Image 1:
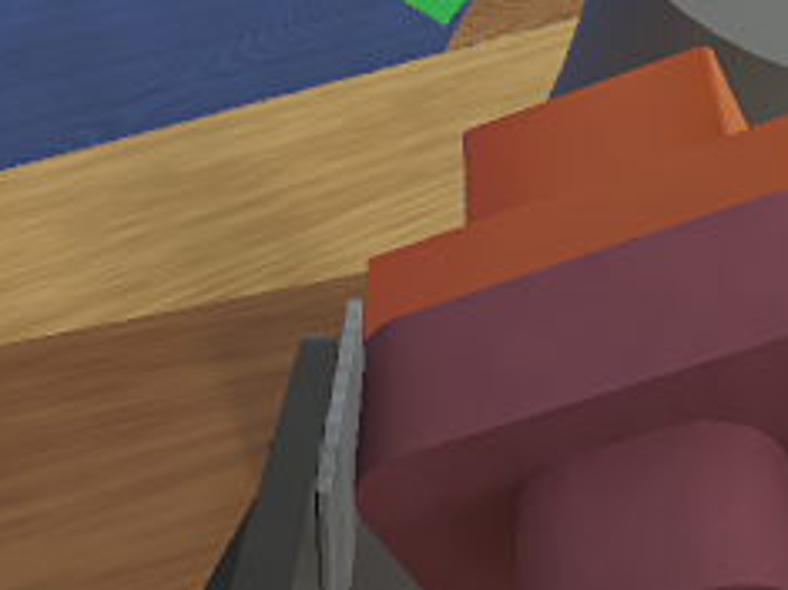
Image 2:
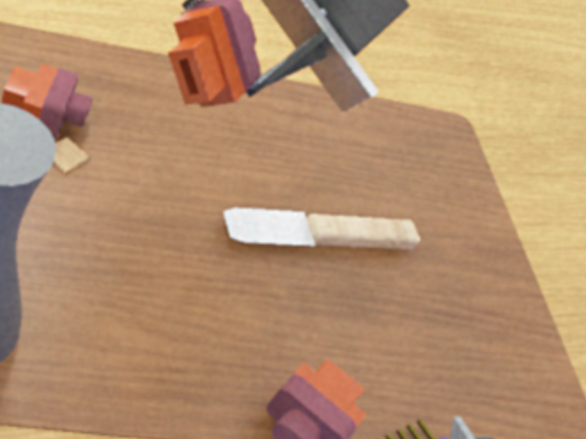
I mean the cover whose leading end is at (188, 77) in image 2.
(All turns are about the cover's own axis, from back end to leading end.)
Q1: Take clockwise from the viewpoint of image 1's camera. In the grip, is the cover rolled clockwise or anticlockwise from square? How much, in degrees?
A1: 24 degrees anticlockwise
